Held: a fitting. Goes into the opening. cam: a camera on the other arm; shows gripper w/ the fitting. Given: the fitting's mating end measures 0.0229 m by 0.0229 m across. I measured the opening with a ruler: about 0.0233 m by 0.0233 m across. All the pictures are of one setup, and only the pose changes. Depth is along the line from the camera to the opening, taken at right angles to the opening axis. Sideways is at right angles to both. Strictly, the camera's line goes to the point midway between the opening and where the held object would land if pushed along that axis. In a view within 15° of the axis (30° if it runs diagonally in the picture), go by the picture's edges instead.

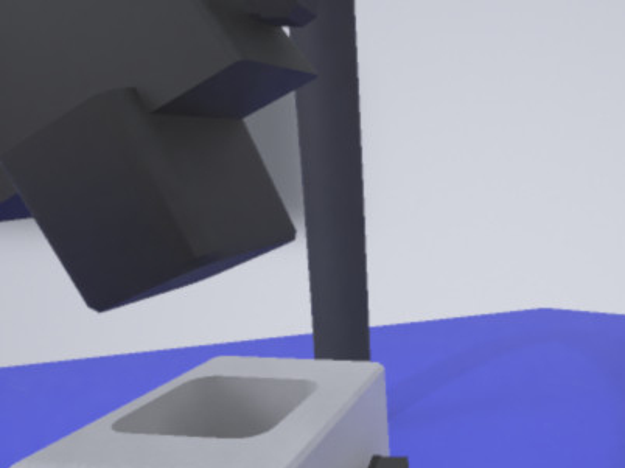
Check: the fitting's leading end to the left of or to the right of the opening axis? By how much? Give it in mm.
0.0 mm
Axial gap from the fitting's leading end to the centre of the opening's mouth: 19.9 mm

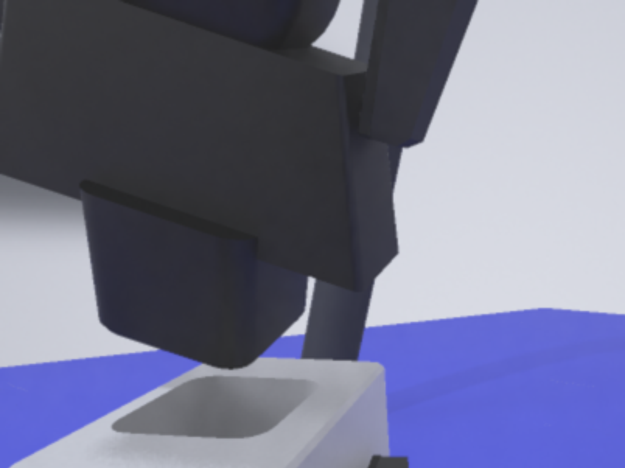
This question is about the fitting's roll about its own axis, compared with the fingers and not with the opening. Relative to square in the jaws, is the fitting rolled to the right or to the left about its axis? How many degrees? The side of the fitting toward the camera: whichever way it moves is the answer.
Right, 1 deg
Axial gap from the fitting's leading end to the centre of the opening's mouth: 12.1 mm

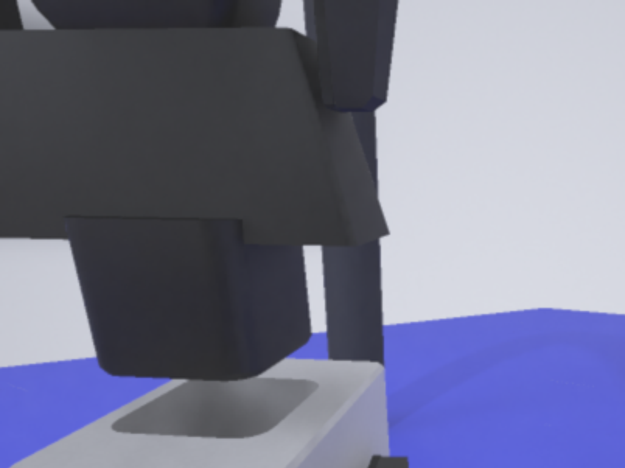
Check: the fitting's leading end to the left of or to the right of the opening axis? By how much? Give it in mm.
0.0 mm
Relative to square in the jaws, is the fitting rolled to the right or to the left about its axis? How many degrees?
0 deg
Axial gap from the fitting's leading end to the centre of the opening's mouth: 7.9 mm

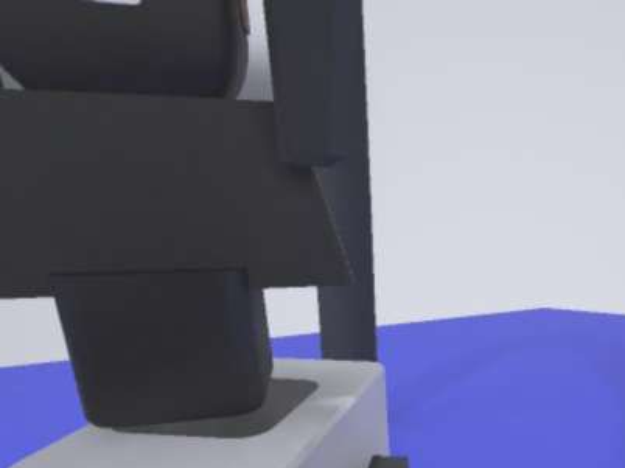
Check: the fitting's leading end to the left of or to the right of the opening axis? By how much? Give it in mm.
Left, 4.2 mm
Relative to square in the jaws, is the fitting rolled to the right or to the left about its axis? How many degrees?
Right, 22 deg
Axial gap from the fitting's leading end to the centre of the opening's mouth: 1.2 mm

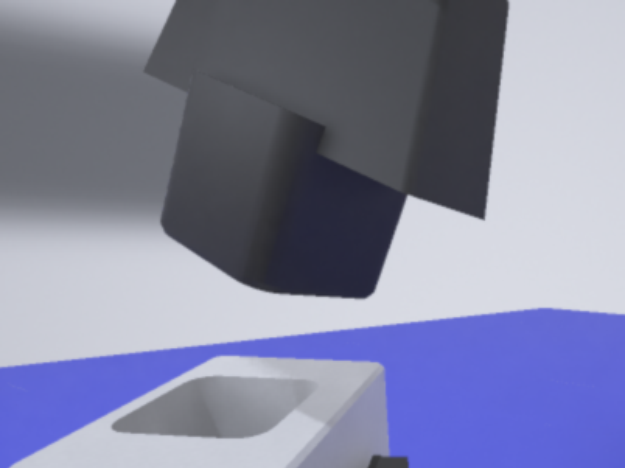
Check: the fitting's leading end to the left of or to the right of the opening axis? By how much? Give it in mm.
Right, 9.0 mm
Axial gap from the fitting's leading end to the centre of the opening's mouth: 21.2 mm

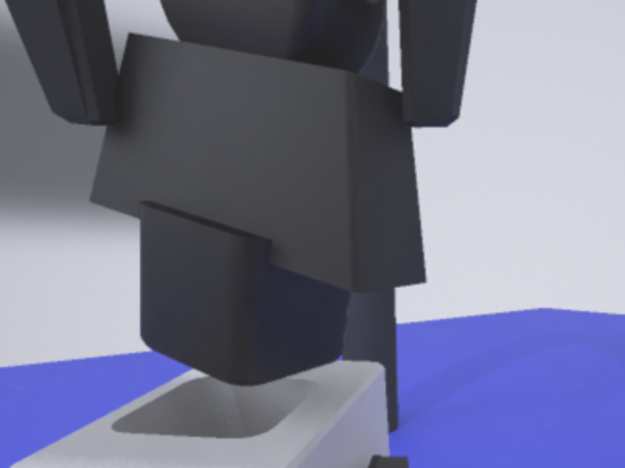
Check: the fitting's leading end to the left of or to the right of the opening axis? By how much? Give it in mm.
Right, 4.4 mm
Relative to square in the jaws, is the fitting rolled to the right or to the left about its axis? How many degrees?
Left, 19 deg
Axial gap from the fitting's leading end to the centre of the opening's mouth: 7.1 mm
